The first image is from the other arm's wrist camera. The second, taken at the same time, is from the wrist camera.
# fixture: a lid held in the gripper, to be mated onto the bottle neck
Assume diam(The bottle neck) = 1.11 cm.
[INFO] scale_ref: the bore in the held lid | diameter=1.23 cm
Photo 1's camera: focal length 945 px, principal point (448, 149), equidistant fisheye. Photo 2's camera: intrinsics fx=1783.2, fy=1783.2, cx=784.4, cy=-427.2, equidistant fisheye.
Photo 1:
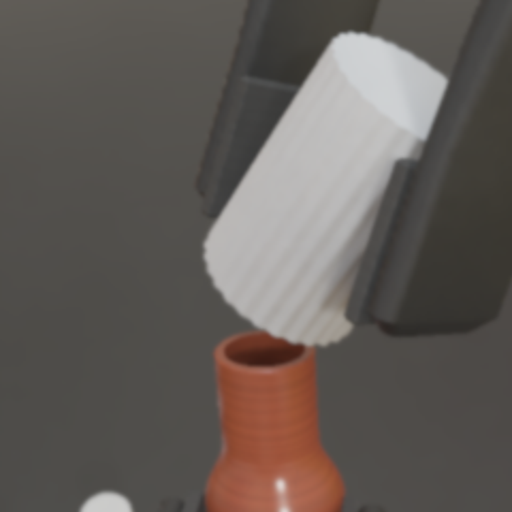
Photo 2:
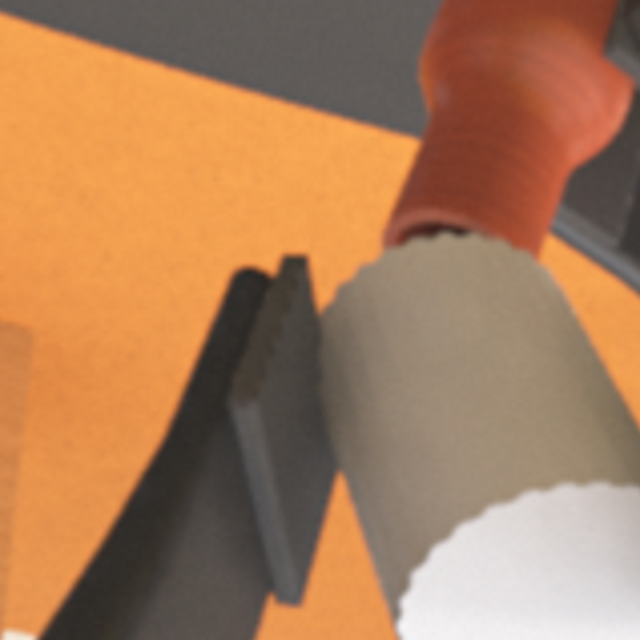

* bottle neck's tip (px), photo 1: (264, 349)
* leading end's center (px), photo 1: (280, 280)
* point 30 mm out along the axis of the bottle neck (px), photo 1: (252, 77)
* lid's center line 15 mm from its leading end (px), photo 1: (352, 177)
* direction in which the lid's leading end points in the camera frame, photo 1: [-0.56, 0.74, 0.37]
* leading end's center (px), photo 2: (442, 346)
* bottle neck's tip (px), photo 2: (454, 264)
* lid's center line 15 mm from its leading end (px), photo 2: (503, 484)
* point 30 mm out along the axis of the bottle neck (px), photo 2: (320, 623)
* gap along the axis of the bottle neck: 8.3 mm
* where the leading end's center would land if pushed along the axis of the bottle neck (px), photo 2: (475, 255)
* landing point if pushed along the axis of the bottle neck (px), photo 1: (284, 351)

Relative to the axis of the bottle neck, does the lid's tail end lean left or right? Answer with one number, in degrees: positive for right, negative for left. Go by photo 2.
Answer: 24.3

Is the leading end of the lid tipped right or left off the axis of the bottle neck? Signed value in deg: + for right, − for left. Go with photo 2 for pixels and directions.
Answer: -24.3

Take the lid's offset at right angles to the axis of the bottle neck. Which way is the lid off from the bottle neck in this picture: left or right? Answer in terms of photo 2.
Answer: right

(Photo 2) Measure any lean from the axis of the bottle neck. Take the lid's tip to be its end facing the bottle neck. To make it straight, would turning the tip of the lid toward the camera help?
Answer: Yes

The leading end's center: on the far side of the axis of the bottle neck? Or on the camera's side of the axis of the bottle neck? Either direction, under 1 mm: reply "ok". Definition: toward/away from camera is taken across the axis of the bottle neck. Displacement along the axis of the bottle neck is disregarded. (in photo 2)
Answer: camera's side

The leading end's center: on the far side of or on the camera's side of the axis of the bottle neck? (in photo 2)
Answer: camera's side

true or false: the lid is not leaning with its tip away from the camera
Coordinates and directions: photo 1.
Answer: false

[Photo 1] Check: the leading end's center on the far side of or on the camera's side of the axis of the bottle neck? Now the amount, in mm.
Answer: 0.7 mm to the camera's side
